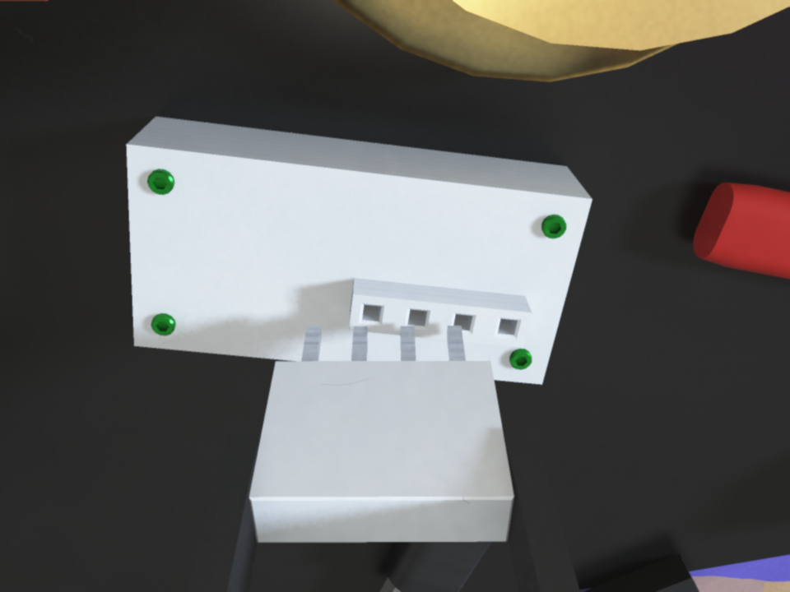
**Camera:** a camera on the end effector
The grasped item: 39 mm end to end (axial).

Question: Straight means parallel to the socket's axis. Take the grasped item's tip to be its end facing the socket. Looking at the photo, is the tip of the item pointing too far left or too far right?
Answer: It's pointing too far right.

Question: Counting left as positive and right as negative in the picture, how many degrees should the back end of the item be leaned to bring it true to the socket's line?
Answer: -2.1°

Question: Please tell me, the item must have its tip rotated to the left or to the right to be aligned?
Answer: To the left.

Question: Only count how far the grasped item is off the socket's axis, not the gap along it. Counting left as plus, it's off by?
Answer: 9.8 mm

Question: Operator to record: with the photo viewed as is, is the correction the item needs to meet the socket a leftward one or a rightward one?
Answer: Rightward

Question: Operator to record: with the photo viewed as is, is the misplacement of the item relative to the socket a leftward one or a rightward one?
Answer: Leftward

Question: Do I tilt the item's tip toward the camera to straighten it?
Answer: No.

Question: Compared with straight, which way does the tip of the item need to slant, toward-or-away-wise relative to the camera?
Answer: Away from the camera

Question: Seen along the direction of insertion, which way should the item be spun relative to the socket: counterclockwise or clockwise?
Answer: It should be spun clockwise.

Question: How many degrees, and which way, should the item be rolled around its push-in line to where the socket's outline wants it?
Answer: 7.6° clockwise.

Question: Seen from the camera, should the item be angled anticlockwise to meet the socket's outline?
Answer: No
